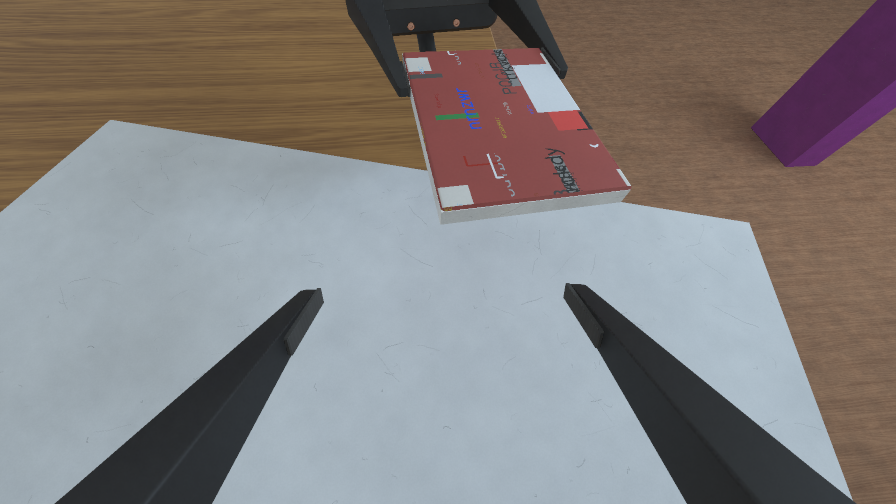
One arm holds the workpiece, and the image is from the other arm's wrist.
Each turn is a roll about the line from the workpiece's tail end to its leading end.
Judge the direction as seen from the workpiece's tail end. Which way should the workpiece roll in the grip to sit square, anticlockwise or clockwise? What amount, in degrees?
2° clockwise
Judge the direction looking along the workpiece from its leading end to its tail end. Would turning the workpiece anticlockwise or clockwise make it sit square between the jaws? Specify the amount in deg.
2° anticlockwise
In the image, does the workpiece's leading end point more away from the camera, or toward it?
Toward
